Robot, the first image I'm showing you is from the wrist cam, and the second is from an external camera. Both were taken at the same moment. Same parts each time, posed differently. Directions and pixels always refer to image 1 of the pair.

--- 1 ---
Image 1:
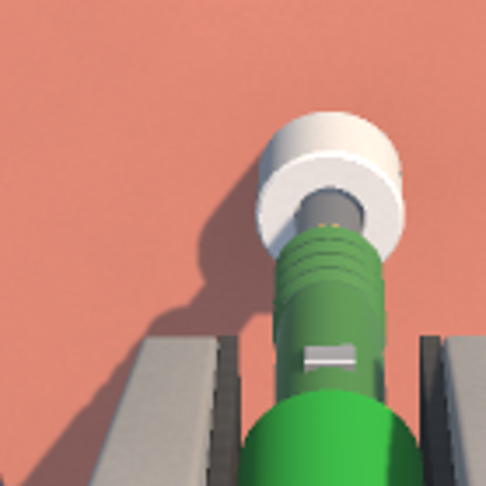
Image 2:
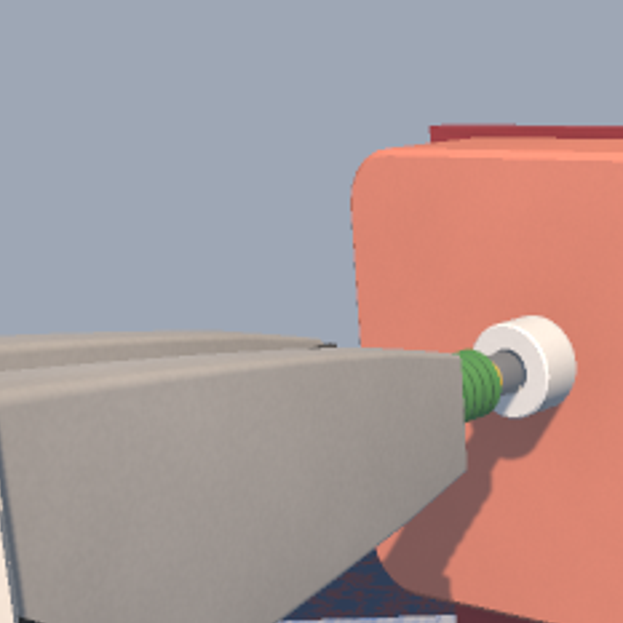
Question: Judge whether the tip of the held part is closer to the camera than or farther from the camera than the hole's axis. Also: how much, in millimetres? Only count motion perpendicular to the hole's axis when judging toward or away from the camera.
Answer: 0.0 mm

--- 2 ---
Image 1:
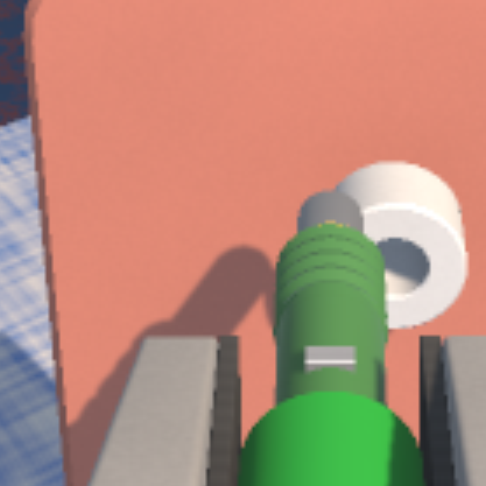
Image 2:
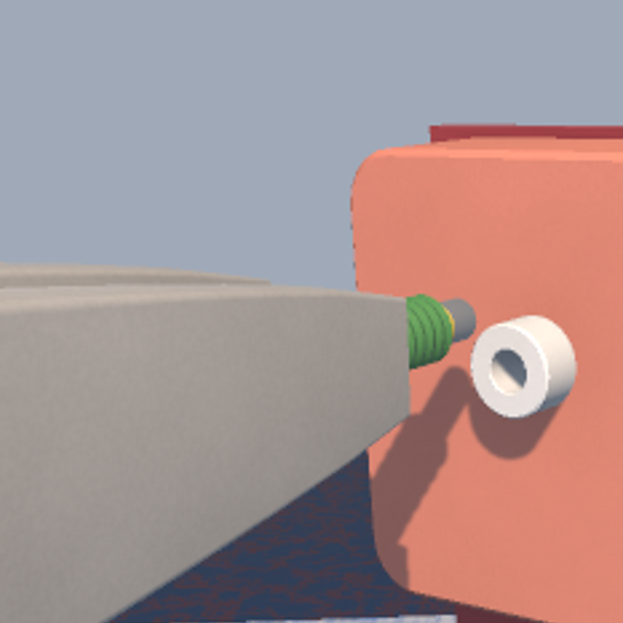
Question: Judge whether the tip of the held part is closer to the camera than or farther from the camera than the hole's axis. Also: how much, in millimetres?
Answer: closer, 8.7 mm

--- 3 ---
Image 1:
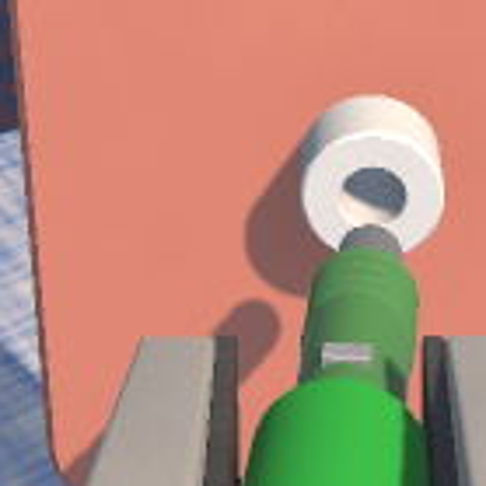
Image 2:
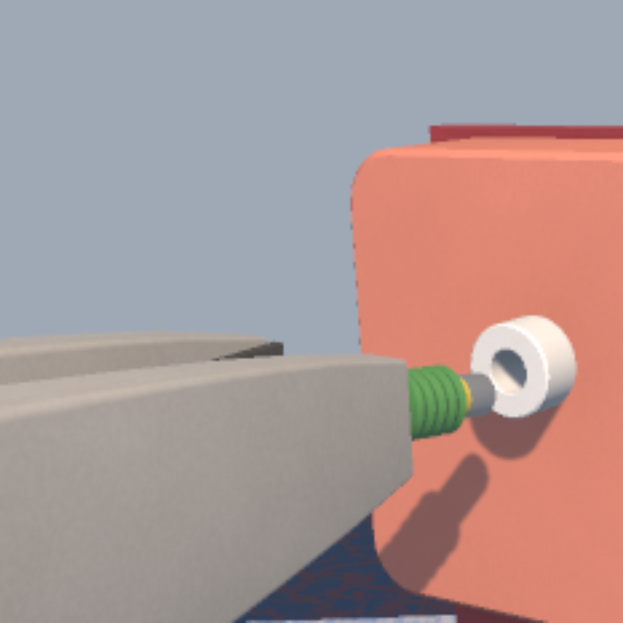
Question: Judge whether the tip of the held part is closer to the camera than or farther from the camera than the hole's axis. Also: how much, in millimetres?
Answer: farther, 2.2 mm

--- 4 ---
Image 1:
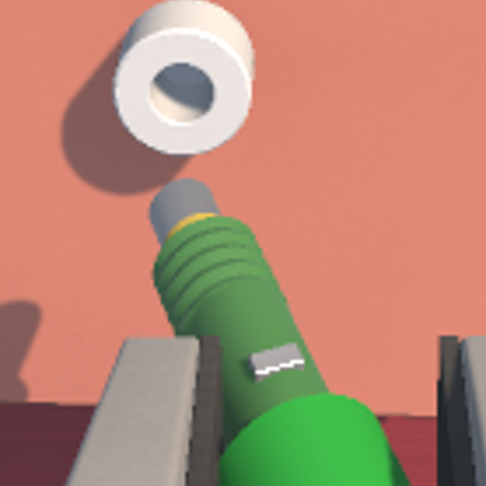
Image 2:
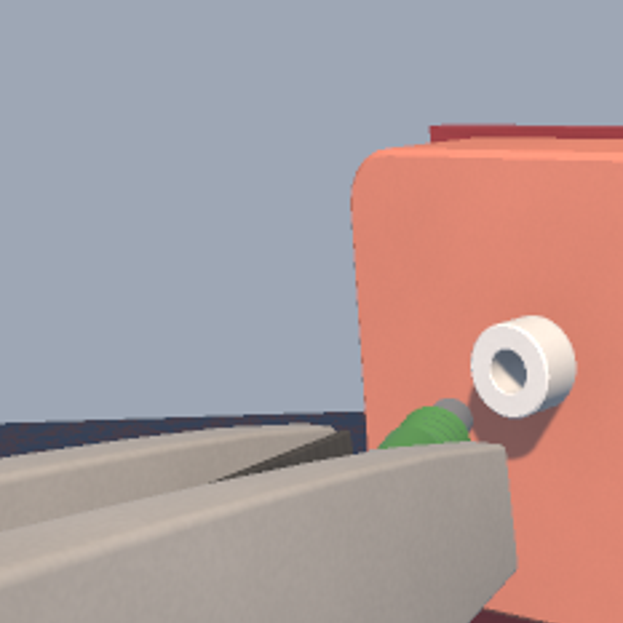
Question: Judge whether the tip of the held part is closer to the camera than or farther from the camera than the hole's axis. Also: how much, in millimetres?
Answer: farther, 3.7 mm

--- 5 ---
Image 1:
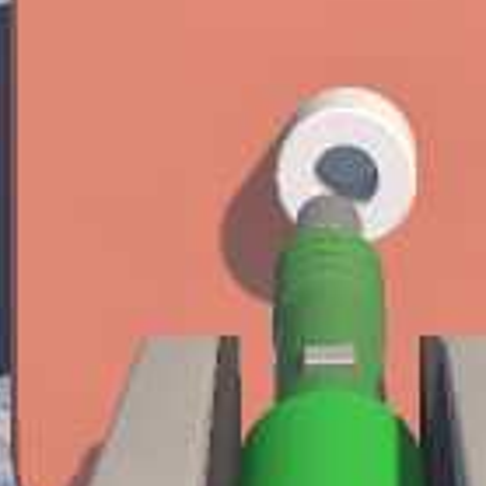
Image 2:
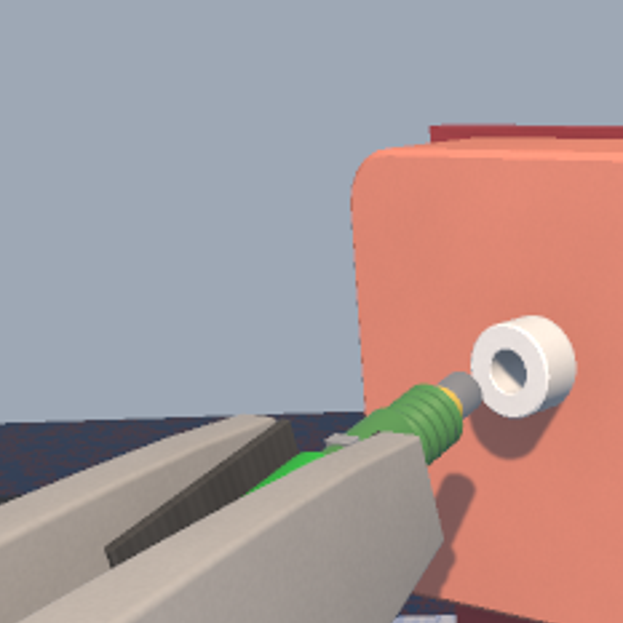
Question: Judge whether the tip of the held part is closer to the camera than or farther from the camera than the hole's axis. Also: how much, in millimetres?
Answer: farther, 1.3 mm
